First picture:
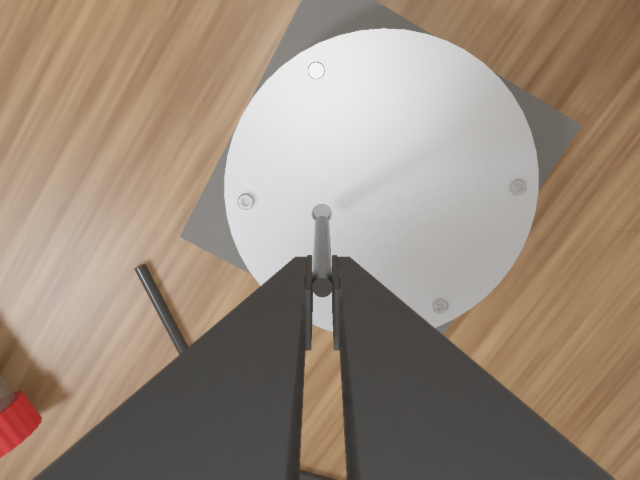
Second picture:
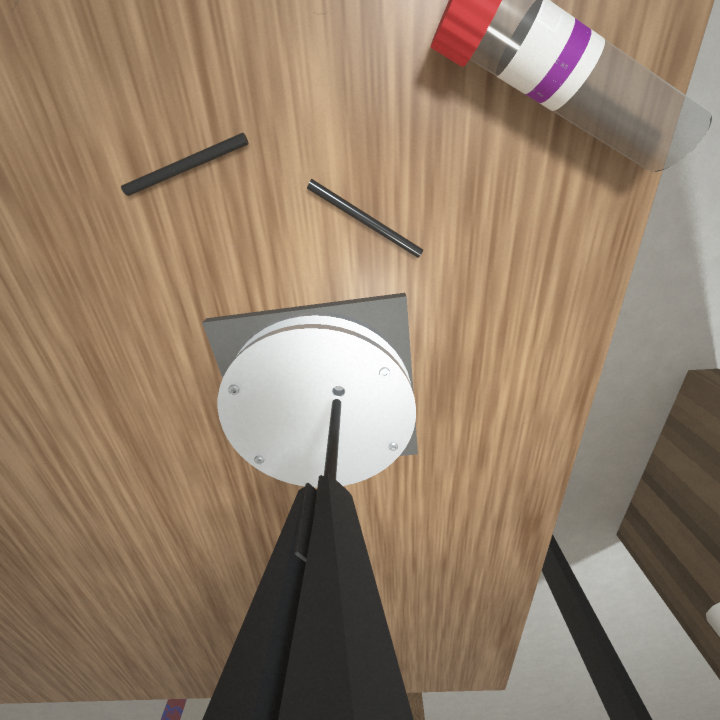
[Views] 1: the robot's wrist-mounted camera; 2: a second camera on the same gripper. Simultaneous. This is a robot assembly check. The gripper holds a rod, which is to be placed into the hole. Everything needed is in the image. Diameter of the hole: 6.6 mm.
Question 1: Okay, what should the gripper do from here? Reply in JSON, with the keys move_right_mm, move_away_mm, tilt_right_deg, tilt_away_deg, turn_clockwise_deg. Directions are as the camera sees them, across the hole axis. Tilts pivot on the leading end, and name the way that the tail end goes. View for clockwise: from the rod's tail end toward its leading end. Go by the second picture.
{"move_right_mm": 0.4, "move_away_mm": 0.4, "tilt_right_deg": 0, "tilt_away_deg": 0, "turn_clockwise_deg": 0}
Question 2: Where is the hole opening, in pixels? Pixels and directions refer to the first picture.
(322, 213)
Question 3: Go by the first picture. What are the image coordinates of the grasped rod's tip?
(322, 222)
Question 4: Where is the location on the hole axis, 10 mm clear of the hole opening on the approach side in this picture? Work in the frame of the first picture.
(322, 220)
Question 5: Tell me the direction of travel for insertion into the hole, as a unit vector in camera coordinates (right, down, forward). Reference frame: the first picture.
[0.00, -0.27, 0.96]
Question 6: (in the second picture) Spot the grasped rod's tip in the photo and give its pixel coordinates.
(336, 402)
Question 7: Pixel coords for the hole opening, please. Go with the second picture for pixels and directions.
(338, 391)
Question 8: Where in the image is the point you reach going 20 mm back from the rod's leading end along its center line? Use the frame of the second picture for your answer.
(334, 428)
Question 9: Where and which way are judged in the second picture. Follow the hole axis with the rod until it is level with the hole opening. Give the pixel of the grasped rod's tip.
(337, 390)
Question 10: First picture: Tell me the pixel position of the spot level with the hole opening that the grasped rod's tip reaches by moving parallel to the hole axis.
(322, 215)
